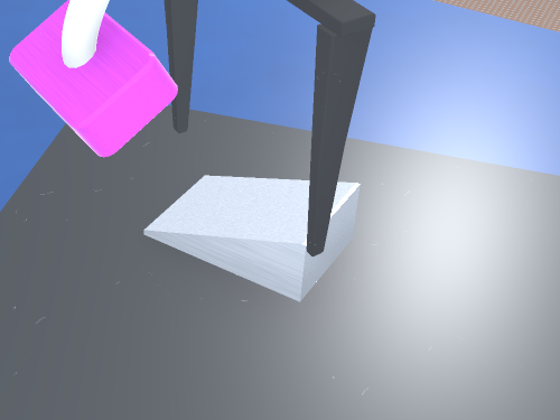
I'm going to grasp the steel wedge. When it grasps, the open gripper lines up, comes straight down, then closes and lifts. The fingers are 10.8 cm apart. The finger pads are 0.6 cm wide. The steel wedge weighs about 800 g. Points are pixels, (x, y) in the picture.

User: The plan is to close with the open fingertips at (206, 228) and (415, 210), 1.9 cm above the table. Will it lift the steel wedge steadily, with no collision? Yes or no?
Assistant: No
